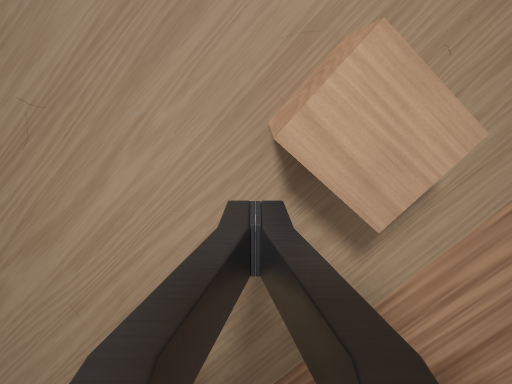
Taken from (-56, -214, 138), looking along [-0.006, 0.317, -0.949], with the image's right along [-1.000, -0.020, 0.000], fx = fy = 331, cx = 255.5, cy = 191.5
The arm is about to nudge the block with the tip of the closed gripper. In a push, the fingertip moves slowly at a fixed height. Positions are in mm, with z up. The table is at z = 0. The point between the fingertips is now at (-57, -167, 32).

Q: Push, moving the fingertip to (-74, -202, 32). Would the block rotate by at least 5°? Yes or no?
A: Yes

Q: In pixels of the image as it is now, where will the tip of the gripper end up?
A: (312, 122)

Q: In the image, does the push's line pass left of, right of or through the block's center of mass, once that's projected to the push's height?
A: Left of it

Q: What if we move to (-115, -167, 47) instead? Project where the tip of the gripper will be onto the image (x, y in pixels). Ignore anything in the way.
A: (445, 248)

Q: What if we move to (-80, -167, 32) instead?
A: (322, 227)

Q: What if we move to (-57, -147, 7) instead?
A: (254, 242)
